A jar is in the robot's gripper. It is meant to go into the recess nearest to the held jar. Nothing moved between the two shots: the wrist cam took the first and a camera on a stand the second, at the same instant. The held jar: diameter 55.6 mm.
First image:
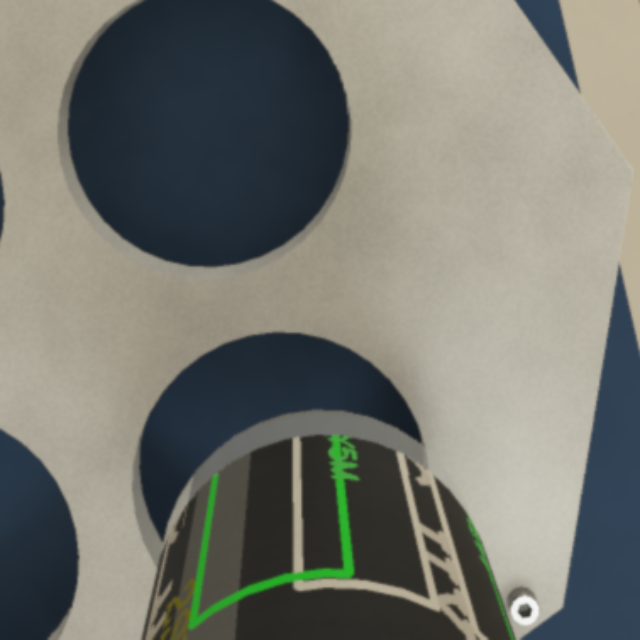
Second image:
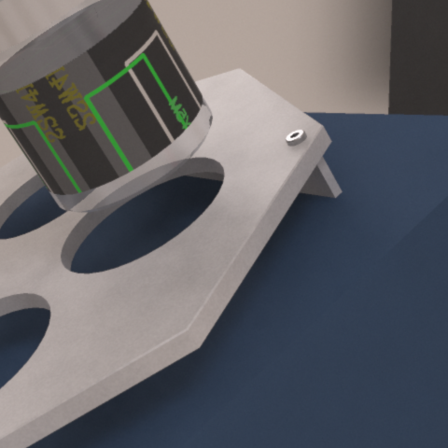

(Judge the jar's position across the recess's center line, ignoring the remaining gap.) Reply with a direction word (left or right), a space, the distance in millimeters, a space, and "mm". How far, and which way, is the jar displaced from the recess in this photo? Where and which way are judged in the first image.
right 7.3 mm
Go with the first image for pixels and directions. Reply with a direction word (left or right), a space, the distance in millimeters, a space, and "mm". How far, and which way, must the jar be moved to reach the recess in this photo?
left 7.3 mm
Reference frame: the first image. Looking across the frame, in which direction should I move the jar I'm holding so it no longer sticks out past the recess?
To the left.
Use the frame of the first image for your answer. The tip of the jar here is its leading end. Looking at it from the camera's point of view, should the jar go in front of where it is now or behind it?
front
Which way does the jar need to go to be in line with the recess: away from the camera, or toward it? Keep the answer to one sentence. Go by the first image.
It needs to go toward the camera.
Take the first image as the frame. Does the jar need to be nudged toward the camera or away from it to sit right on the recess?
Toward it
